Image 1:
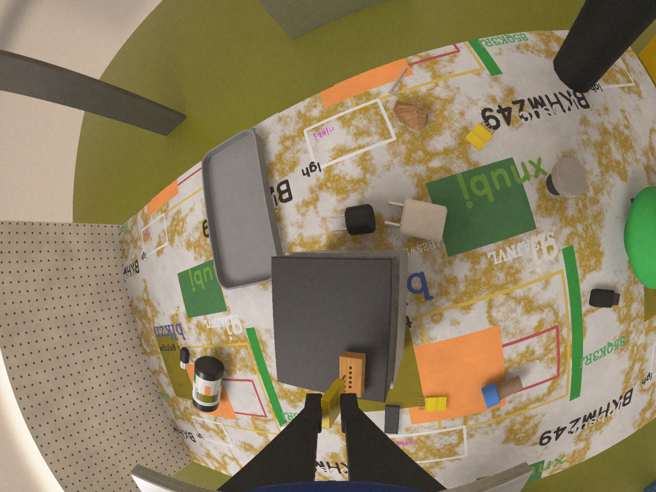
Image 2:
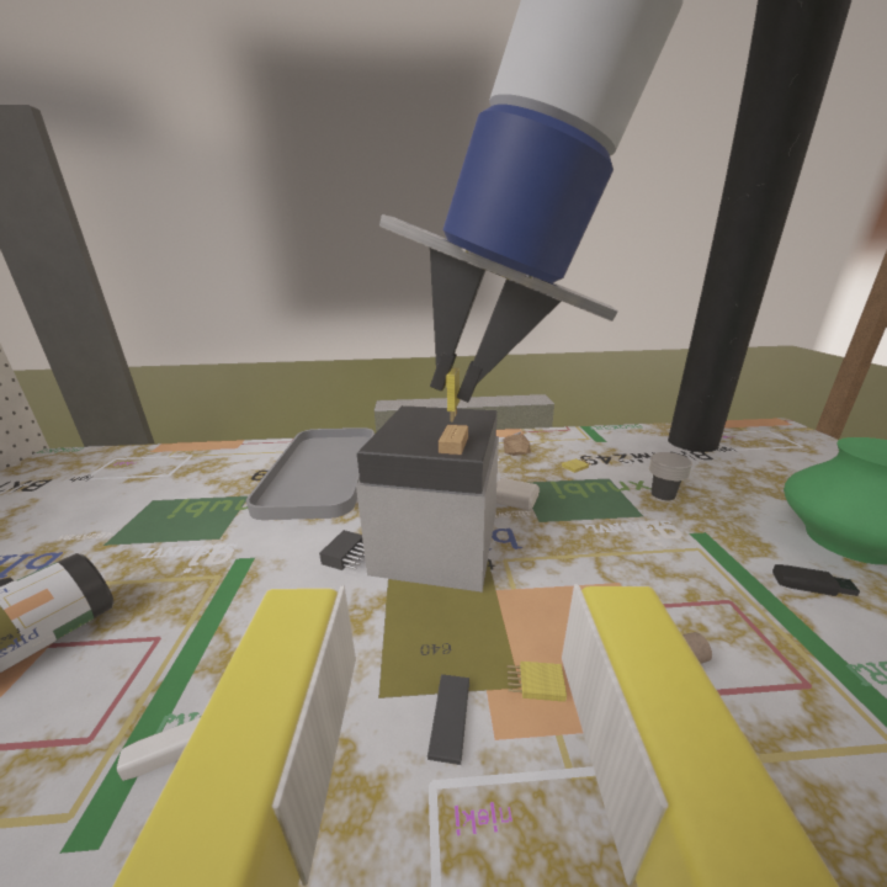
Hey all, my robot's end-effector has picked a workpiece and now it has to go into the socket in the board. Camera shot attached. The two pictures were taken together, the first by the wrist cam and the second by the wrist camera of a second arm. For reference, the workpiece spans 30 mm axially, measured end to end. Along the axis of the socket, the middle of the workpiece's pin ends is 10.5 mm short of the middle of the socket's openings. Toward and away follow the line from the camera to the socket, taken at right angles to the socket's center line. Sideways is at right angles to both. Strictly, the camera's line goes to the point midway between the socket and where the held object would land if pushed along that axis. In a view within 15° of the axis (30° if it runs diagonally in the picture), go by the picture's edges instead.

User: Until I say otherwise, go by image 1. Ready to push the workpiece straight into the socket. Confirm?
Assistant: Yes. It's lined up and straight, so slide it straight in.
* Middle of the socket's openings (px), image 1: (350, 377)
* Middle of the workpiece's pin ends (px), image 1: (344, 386)
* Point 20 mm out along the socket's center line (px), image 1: (339, 394)
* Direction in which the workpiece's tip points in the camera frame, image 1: [0.37, -0.01, 0.93]
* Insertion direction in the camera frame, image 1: [0.37, -0.01, 0.93]
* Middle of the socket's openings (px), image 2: (454, 432)
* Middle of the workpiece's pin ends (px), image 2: (453, 417)
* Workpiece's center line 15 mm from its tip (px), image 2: (453, 394)
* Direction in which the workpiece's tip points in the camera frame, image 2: [0.02, 0.91, 0.42]
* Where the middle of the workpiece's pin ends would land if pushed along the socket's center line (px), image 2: (453, 433)
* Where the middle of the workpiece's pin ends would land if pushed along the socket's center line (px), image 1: (350, 378)
